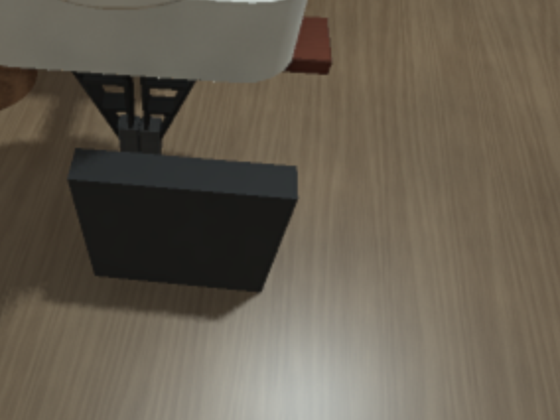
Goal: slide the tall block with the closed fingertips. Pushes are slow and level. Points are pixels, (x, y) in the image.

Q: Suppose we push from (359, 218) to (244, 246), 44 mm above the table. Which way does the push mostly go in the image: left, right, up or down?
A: left

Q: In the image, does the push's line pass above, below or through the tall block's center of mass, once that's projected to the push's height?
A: Below it

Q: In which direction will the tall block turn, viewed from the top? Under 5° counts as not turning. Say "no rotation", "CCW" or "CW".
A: CW
